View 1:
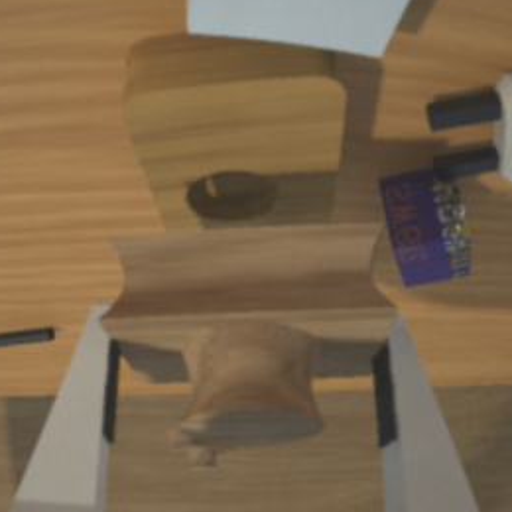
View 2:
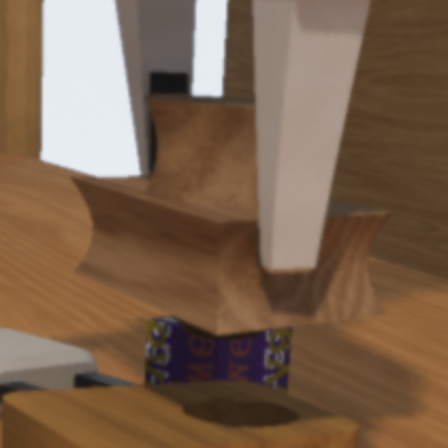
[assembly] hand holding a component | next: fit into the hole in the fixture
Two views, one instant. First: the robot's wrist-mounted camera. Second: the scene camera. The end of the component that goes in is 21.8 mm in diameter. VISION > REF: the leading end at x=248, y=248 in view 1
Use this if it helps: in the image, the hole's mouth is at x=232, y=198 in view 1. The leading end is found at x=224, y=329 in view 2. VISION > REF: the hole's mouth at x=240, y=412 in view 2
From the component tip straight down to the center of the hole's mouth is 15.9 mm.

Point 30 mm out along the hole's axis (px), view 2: x=250, y=258
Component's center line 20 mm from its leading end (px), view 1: x=250, y=327
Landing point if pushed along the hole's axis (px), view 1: x=244, y=191

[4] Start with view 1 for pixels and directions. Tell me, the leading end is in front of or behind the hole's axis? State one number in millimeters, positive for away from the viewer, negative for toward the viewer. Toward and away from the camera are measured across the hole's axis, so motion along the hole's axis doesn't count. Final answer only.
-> -3

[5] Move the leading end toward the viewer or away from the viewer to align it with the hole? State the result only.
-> Away
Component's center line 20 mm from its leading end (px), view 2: x=225, y=224

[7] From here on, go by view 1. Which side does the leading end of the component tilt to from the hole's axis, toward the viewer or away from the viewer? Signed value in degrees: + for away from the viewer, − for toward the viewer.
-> 5

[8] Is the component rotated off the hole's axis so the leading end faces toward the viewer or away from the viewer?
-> Away
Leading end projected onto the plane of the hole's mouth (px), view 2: x=219, y=409
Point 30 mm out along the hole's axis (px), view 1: x=239, y=310

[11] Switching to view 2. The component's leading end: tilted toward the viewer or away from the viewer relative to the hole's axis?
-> Away

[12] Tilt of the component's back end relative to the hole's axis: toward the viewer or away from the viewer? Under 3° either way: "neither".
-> Toward
